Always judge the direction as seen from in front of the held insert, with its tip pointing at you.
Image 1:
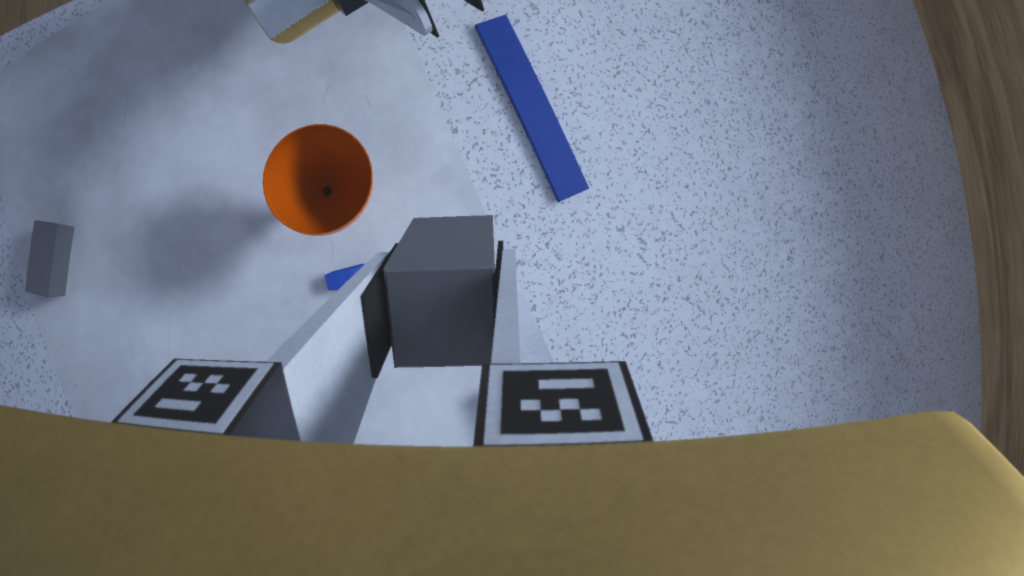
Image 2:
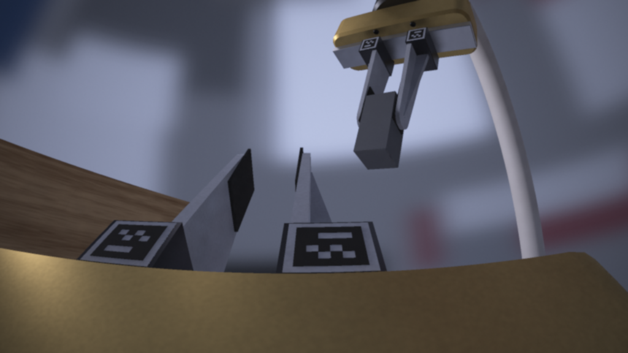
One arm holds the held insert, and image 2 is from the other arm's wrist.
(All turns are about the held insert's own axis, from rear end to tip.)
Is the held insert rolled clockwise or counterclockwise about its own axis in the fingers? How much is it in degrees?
0 deg
